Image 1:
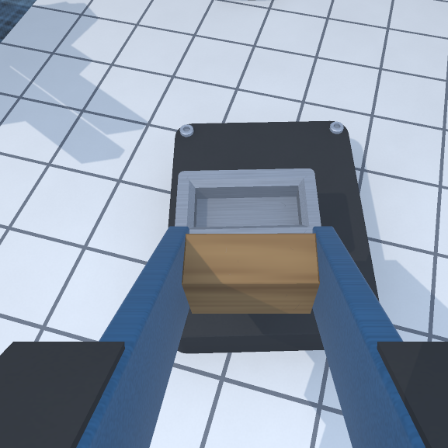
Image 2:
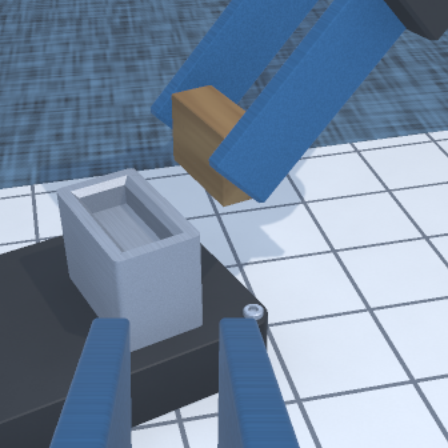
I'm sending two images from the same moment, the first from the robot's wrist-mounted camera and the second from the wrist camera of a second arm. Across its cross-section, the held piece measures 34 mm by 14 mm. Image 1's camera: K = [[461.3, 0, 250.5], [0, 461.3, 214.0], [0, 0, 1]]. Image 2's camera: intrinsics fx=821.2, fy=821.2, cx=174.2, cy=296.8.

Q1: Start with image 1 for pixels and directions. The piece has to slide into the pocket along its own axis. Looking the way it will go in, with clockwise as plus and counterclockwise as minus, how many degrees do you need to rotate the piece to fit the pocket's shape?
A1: -2°
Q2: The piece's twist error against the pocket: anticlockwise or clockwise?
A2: The twist error is clockwise.
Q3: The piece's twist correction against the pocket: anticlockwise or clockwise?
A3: The twist correction is anticlockwise.
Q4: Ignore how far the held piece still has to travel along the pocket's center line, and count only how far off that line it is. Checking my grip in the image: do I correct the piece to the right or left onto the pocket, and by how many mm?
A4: Left, 1.2 mm
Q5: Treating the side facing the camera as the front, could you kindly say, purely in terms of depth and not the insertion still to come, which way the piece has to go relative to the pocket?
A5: Toward the back
